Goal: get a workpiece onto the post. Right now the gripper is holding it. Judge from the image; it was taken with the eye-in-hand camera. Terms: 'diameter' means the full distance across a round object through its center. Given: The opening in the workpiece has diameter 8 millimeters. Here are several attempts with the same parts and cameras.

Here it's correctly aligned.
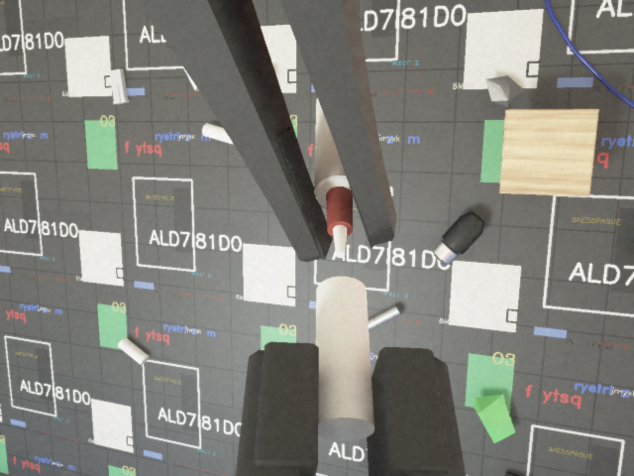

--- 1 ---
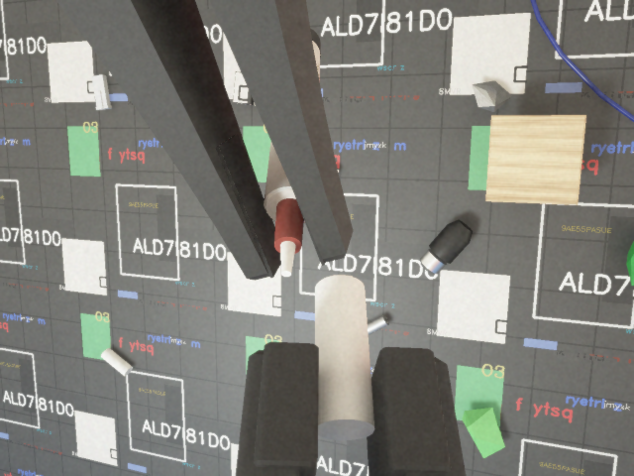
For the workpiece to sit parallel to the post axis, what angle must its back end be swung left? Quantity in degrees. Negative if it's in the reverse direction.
0.9

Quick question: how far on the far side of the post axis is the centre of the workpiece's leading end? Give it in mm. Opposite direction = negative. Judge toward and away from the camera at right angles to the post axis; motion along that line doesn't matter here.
3.9
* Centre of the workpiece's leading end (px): [339, 288]

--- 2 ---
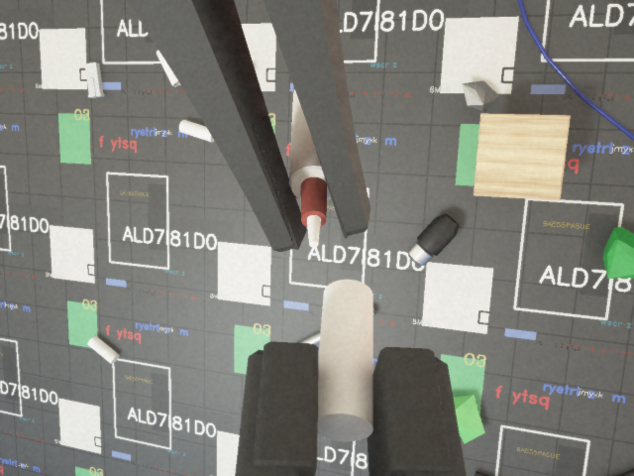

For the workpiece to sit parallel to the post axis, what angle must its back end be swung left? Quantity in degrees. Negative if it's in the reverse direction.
-4.3

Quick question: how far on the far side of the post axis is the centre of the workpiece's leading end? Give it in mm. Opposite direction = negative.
3.1
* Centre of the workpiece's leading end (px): [348, 294]

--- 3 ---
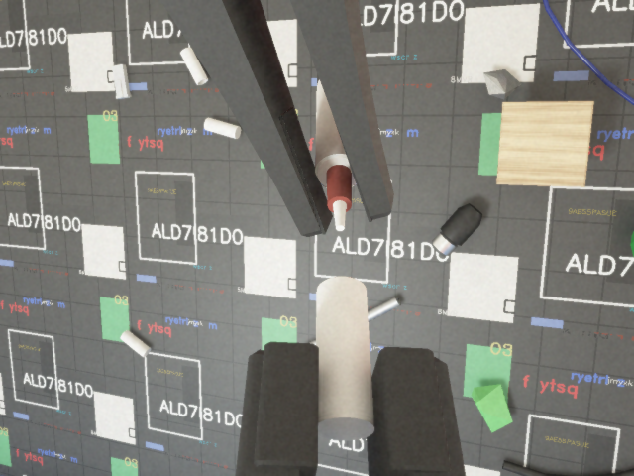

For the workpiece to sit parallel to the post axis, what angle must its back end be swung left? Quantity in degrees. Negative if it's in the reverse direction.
-0.1

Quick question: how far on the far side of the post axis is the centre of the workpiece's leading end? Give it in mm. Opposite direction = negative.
-0.2
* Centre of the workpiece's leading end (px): [341, 290]

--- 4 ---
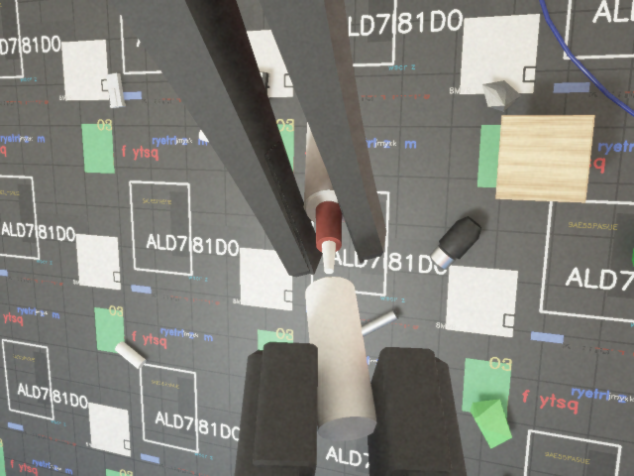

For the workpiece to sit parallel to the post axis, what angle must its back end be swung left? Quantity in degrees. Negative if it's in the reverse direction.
5.8

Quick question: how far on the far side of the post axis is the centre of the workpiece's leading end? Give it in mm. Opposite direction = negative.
-1.8
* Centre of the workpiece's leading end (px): [329, 290]

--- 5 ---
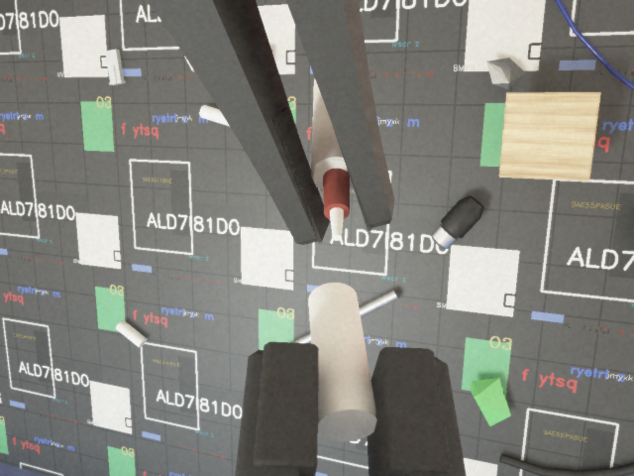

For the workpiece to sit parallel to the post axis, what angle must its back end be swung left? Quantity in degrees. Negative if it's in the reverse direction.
4.8

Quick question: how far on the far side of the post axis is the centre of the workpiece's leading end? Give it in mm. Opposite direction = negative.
5.8
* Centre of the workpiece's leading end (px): [332, 298]

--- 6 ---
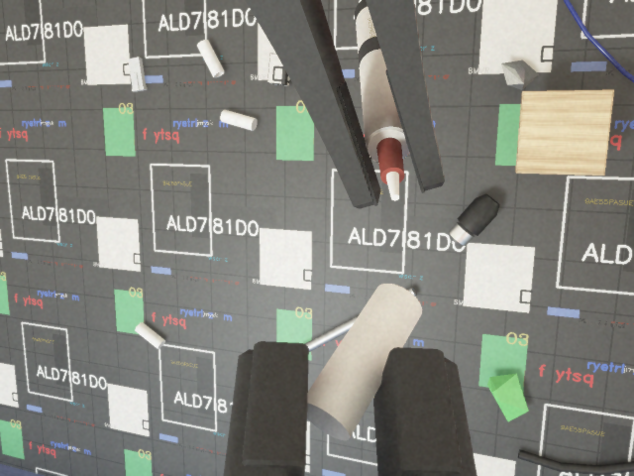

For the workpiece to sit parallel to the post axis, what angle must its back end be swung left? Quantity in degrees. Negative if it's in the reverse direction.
-31.3

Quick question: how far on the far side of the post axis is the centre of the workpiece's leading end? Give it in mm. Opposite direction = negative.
1.8
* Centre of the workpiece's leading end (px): [399, 300]

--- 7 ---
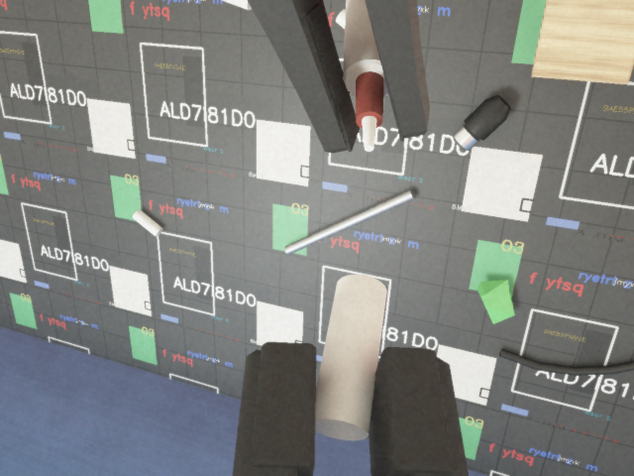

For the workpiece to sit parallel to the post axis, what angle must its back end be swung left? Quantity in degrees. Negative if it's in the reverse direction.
-7.1

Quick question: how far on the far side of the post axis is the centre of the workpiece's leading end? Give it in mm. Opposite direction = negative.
11.7
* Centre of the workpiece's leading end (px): [361, 287]
